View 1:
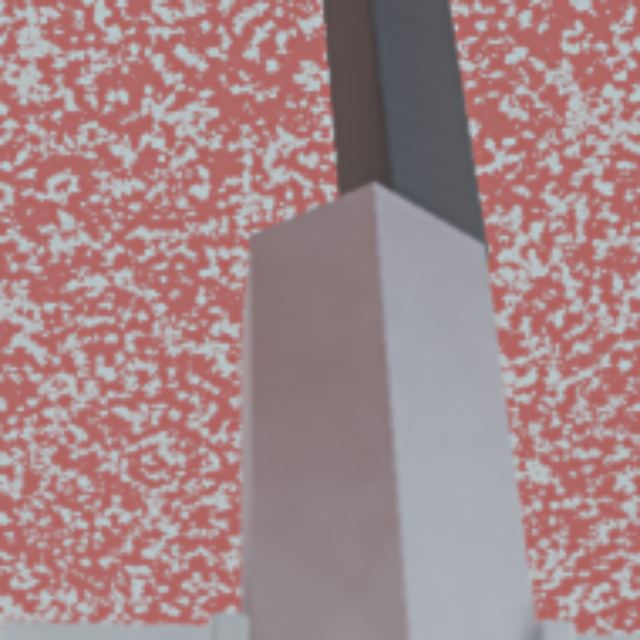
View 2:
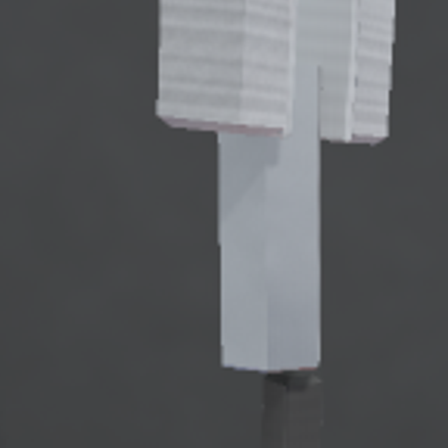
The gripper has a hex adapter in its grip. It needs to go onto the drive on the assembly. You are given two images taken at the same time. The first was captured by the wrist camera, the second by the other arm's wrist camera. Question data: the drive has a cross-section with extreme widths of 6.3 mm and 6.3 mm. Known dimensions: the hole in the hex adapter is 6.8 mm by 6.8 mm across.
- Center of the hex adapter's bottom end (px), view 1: (360, 293)
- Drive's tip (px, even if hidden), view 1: (418, 288)
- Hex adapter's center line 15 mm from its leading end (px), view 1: (371, 456)
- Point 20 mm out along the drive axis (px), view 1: (445, 517)
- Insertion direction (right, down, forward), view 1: [0.05, -0.67, 0.74]
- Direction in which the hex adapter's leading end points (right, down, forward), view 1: [0.06, -0.65, 0.76]
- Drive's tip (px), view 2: (292, 373)
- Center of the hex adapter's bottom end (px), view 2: (272, 362)
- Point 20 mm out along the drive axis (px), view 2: (296, 236)
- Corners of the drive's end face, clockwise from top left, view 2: (267, 372), (297, 369), (318, 375), (287, 378)
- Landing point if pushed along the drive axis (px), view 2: (272, 376)
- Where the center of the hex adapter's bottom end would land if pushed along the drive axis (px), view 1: (358, 272)
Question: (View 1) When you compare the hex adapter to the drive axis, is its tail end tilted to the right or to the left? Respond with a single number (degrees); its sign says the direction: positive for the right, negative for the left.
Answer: -1
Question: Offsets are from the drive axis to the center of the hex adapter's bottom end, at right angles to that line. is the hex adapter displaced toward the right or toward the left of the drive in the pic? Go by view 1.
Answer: toward the left
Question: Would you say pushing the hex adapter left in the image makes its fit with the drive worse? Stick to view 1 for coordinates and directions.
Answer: Yes
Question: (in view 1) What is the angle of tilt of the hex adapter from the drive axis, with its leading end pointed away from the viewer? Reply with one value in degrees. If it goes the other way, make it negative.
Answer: 2
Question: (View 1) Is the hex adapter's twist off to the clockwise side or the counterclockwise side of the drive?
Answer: clockwise
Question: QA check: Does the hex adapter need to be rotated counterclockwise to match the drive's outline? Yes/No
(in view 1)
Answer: Yes
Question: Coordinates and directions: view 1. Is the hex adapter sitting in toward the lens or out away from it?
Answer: in
